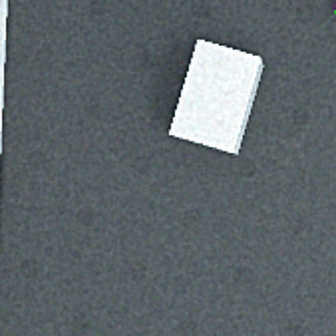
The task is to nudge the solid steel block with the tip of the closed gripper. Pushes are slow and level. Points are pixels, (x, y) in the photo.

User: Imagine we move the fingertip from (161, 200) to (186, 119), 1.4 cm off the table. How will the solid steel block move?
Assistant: It slides, and turns clockwise by about 15° (seen from above).

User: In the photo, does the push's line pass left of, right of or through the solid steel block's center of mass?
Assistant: Left of it

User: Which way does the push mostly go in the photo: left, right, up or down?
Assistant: up
